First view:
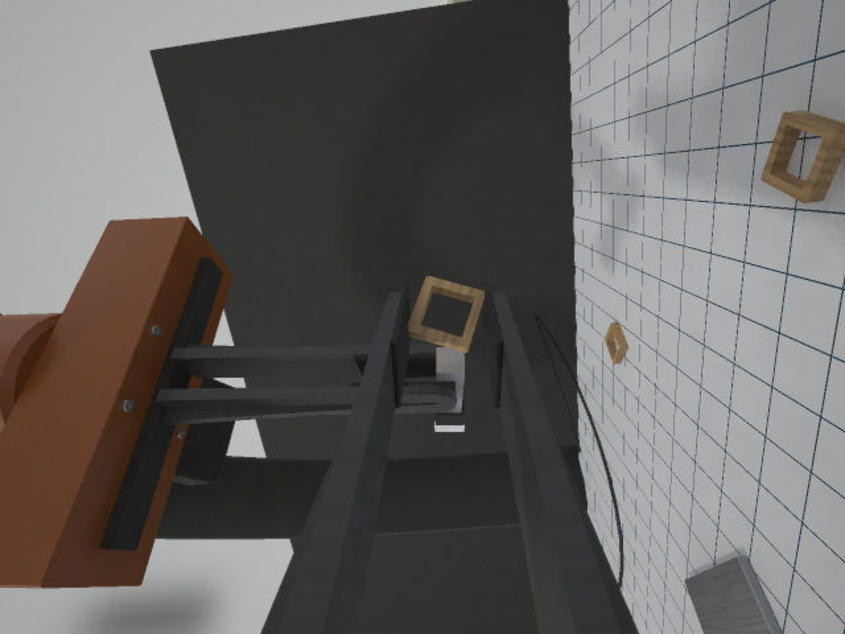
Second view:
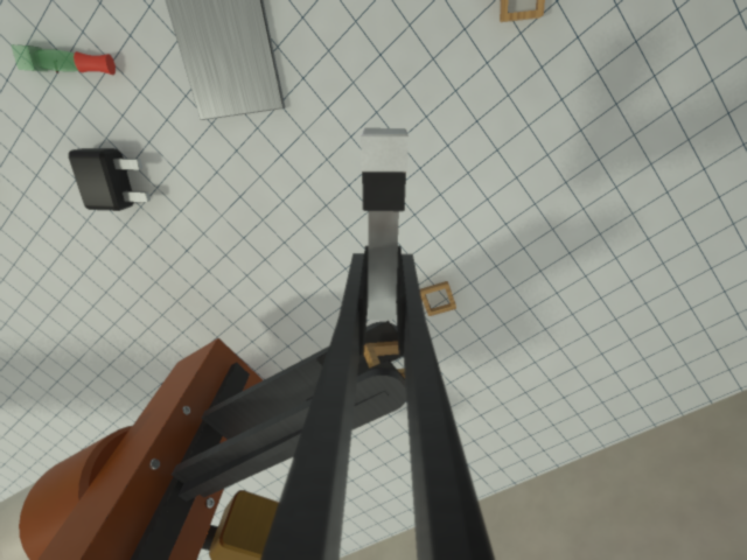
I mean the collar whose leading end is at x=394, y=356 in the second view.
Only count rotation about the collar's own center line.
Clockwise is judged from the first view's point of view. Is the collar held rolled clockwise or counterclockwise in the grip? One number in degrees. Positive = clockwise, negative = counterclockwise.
17.7
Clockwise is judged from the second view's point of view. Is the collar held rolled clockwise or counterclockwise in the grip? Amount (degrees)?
Counterclockwise, 17.7°
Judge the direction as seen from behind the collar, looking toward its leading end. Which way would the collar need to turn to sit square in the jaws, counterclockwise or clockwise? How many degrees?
Counterclockwise, 17.7°
